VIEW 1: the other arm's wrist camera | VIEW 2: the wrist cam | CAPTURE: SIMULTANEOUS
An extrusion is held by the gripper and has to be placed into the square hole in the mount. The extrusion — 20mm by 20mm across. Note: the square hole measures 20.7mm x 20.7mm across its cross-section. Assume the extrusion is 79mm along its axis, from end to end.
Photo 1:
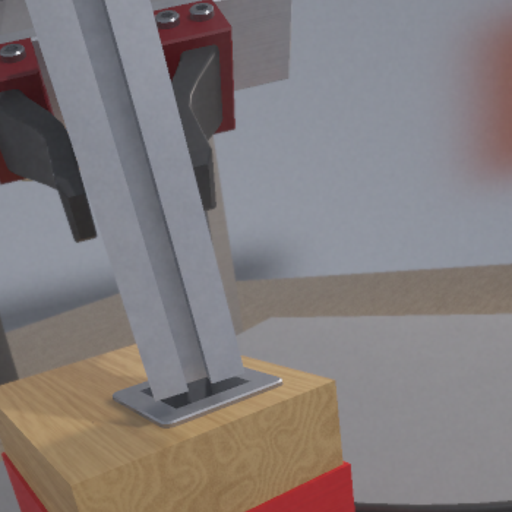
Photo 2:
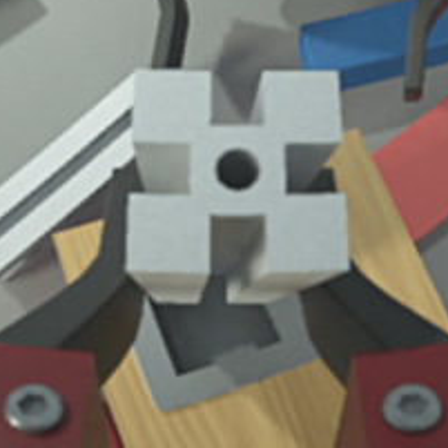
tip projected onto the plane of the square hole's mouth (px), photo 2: [214, 255]
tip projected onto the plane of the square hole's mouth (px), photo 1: [197, 400]
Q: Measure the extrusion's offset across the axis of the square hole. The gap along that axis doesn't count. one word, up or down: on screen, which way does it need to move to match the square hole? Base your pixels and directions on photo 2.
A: down
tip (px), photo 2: [212, 251]
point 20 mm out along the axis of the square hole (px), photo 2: [202, 306]
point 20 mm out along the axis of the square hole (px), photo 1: [178, 307]
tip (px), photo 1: [193, 375]
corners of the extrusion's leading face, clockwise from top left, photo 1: [147, 377], [225, 352], [245, 373], [155, 401]
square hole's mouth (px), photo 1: [193, 386]
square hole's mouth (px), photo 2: [210, 311]
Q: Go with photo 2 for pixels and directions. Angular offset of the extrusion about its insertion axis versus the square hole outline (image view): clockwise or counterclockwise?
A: clockwise
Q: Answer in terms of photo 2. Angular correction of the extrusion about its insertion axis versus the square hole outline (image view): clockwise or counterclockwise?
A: counterclockwise
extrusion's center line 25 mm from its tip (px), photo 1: [161, 266]
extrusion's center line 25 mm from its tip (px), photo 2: [217, 236]
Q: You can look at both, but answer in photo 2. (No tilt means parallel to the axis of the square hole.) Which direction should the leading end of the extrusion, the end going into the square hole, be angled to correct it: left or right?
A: right
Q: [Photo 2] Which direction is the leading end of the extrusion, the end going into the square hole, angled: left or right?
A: left
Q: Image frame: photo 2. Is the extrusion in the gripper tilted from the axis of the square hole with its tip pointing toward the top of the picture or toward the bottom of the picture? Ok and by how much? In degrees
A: 1° up
